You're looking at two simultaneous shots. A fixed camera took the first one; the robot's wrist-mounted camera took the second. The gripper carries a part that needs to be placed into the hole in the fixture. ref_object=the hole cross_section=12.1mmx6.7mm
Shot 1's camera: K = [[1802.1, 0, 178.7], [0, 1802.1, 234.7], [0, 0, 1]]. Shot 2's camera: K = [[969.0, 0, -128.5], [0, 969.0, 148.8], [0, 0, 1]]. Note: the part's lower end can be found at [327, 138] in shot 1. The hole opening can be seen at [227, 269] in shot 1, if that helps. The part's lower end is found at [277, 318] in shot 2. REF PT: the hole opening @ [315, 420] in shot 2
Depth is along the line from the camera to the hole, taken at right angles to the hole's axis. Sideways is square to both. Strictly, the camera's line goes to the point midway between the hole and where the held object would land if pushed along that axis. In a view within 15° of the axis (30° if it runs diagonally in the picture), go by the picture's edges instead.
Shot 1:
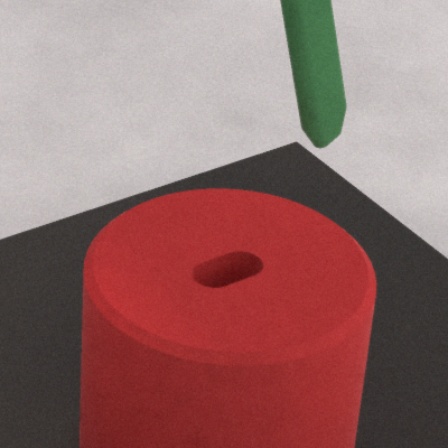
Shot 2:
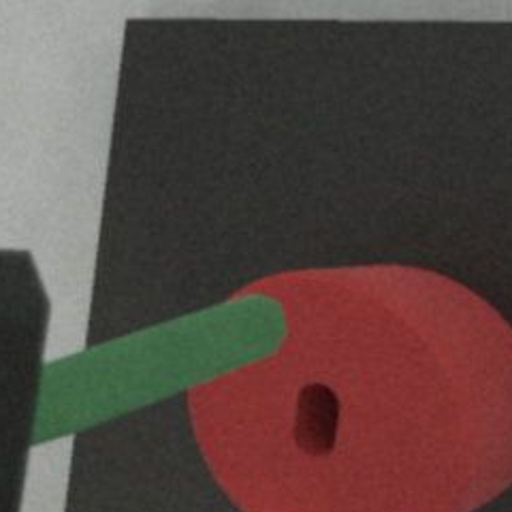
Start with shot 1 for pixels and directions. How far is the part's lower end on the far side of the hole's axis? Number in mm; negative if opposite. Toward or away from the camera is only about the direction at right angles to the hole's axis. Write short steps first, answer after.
Shot 1: leading end at [327, 138], hole at [227, 269]
Shot 2: leading end at [277, 318], hole at [315, 420]
Let g be the gap along the axis, d the offset away from shot 1's camera, and s the offset to the right in shot 1
s ≈ 13.2 mm
In shot 1 it looks 21.1 mm out along the axis: 0.81 g + 0.59 d - 0.02 s = 21.1
In shot 2 it looks -14.8 mm across the axis (down is positive): -0.96 d - 0.28 s = -14.8
Solving: g = 18.0 mm, d = 11.6 mm
Final answer: 11.6

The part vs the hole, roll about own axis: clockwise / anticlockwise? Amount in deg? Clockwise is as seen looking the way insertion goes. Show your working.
Across its leading end, its midline runs from [321, 137] to [333, 140]
Matched to the hole, that would run from [323, 136] to [332, 141]
So it's rolled about 16° anticlockwise
Final answer: Anticlockwise, 16°

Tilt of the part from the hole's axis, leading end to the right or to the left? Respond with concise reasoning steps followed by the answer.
Leading end at [327, 138]
20 mm back along its center line: [309, 24]
If it were straight, that would be at [340, 22]
The difference has a component of 30.9 px to the left
At about 6.85 px/mm, that's 30.9 / 6.85 = 4.5 mm
Its rear end leans asin(4.5 / 20) = 13° that way, so its leading end points to the right
Final answer: Right

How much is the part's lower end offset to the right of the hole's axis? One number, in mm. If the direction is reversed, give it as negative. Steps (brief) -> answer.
Leading end at [327, 138], hole at [227, 269]
Gap along the axis ≈ 18.0 mm
Pushed straight in, it lands at [316, 235]
Its miss has a component of 84.9 px to the right
Scale that way ≈ 6.42 px/mm
Offset = 84.9 / 6.42 = 13.2 mm
Final answer: 13.2

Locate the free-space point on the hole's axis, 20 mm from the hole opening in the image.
[236, 159]

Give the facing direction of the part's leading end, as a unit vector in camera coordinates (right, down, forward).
[0.18, 0.81, 0.57]

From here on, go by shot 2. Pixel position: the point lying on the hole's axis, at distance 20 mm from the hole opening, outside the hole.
[258, 438]

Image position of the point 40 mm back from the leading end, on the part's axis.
[87, 387]

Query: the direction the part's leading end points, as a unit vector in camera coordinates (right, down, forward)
[0.82, -0.12, 0.56]

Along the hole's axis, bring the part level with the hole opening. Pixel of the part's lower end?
[327, 311]
